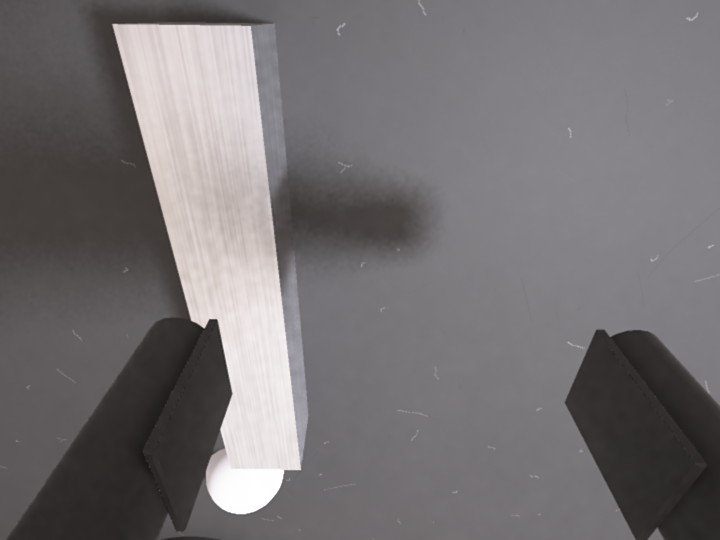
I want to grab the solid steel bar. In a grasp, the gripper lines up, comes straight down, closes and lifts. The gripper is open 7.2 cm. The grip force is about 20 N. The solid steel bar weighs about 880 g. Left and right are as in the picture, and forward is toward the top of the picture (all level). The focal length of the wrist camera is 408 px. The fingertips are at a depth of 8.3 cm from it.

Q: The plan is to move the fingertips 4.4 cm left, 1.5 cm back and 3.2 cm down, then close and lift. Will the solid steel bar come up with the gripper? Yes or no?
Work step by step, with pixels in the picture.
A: Open fingertips: (113, 318) and (362, 325)
Their height above the table: 3.0 cm
Way in: clear.
Between the pads: nothing. They close 0.4 cm short of it.
Answer: No

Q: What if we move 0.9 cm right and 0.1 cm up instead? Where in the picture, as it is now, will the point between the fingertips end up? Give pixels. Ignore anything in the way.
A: (447, 365)

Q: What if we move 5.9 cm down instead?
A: (388, 232)

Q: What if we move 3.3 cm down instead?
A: (393, 274)
